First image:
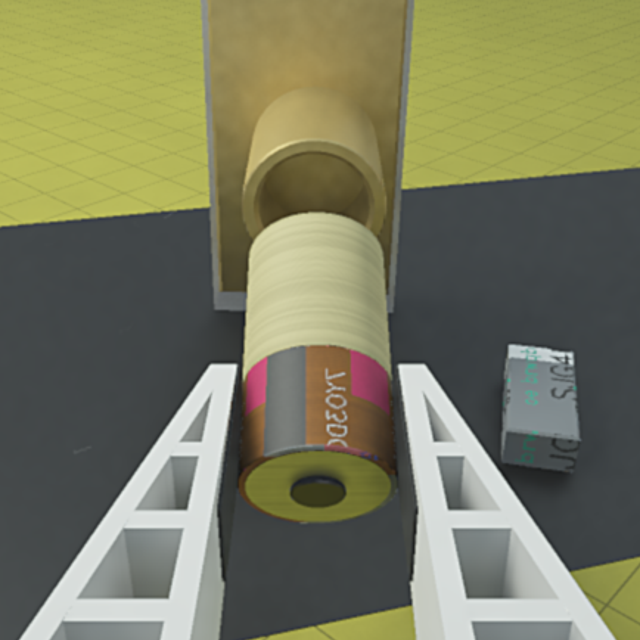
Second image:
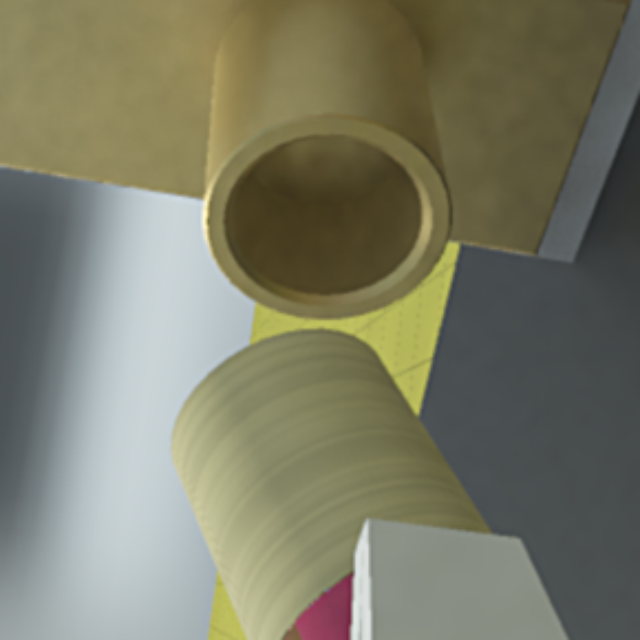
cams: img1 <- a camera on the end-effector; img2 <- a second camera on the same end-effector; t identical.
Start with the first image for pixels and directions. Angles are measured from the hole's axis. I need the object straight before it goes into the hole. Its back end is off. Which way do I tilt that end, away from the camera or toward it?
Toward the camera.
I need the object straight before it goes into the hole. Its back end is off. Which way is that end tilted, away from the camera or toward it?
Away from the camera.
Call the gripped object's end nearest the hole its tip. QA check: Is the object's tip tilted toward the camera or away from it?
The tip is tilted 21° toward the camera.
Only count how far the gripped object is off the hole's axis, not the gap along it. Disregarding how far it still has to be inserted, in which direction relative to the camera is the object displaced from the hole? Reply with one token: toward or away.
toward
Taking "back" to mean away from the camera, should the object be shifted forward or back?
back
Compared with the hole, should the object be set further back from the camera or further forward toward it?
Further back
